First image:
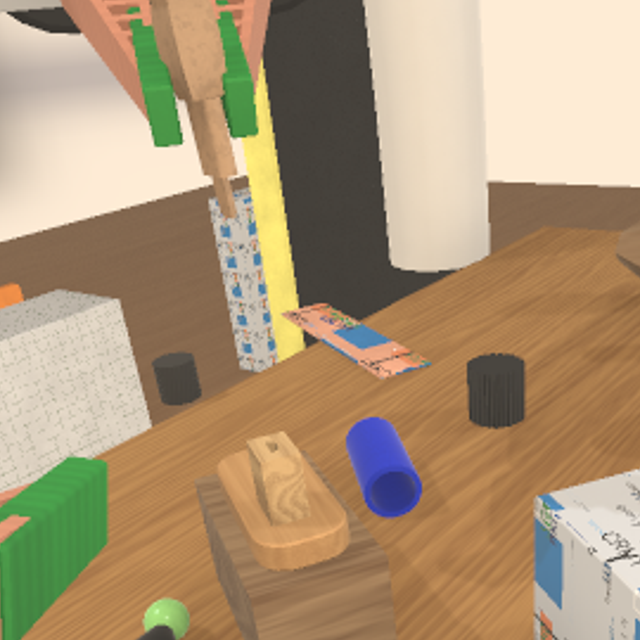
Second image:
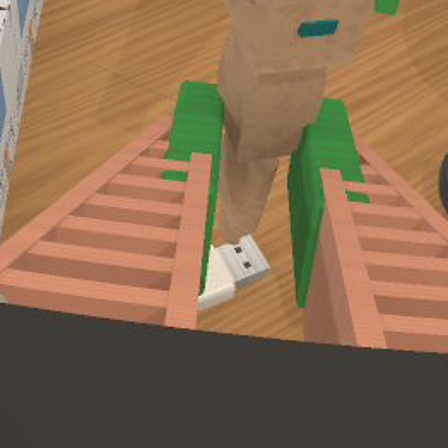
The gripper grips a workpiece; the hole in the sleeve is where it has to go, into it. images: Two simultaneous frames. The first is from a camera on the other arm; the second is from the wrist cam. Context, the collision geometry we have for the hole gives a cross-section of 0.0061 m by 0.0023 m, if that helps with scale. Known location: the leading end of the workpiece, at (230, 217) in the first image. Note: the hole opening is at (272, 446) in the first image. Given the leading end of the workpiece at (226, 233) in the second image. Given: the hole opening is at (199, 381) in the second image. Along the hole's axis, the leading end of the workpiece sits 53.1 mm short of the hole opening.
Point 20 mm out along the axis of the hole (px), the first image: (258, 367)
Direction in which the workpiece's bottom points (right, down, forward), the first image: [0.14, 0.84, 0.52]
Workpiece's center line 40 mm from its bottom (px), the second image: (283, 33)
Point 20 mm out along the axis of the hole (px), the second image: (207, 336)
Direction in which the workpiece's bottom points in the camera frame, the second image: [-0.16, 0.66, 0.74]
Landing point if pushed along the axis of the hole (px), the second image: (200, 380)
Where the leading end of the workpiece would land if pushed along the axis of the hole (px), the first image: (272, 446)
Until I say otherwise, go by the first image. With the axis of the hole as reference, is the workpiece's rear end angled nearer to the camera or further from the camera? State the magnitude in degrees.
Nearer, 1°
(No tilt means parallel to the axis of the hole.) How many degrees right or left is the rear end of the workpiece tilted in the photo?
3° left.
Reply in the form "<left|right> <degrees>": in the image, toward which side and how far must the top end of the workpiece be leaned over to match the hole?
right 3
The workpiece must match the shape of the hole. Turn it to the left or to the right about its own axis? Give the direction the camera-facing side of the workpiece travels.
Left
